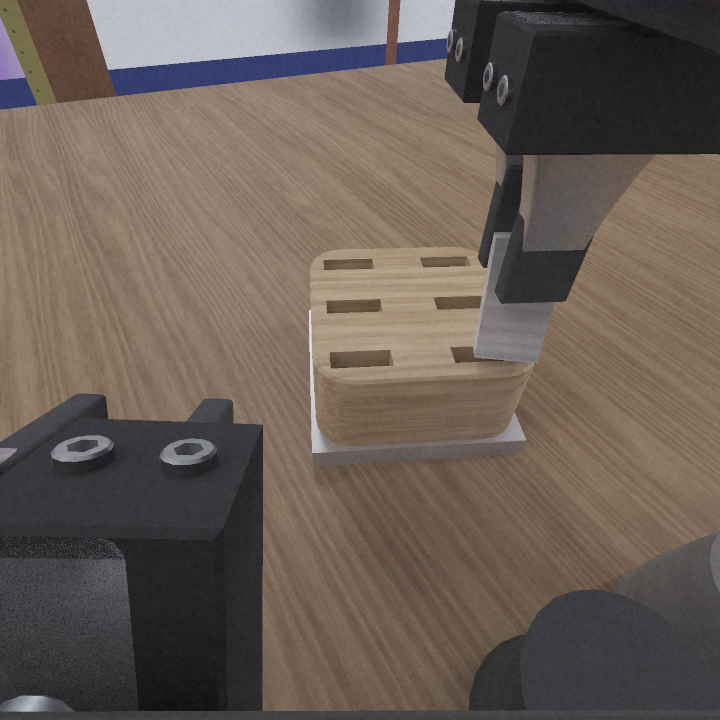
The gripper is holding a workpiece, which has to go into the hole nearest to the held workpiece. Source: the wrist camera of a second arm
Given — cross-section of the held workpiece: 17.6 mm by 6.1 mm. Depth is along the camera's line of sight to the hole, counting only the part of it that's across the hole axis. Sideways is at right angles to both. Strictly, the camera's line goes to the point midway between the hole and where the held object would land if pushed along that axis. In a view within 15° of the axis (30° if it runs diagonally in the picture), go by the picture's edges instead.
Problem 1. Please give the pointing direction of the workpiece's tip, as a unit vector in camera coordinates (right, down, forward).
[-0.02, 0.85, 0.53]
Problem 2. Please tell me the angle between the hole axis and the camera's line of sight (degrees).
49
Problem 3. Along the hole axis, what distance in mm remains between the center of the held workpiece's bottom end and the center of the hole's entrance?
3 mm
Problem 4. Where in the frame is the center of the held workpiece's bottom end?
(504, 355)
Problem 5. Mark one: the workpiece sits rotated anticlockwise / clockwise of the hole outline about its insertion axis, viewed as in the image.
clockwise
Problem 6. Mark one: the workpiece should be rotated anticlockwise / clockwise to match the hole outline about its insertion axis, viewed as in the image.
anticlockwise
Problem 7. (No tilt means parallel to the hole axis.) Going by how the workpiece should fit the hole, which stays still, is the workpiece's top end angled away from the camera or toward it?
The top end is angled 12 degrees away from the camera.
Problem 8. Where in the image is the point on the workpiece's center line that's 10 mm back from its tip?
(511, 324)
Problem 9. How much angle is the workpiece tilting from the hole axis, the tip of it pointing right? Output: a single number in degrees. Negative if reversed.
5
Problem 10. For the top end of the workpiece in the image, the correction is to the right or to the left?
right
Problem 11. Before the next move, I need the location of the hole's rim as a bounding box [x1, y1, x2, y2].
[450, 344, 515, 362]
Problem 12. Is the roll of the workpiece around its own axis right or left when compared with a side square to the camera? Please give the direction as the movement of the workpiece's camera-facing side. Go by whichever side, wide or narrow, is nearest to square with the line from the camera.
Right
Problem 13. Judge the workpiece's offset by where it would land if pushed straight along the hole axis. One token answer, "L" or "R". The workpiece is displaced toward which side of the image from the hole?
R
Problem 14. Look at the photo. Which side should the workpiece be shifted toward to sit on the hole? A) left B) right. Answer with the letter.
A
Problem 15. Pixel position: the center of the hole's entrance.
(482, 353)
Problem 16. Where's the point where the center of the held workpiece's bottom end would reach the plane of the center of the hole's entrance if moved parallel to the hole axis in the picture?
(502, 361)
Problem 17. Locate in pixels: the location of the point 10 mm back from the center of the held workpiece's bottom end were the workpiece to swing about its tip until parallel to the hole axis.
(513, 329)
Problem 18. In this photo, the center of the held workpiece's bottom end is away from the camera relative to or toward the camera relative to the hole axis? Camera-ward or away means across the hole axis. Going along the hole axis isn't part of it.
Toward
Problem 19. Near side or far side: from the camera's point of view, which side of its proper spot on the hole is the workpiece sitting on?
Near side
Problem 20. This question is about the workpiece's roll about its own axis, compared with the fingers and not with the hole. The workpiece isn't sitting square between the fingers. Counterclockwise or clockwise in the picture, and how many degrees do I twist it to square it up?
Counterclockwise, 14°
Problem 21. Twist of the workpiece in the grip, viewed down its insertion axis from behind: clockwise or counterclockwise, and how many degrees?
Clockwise 14°
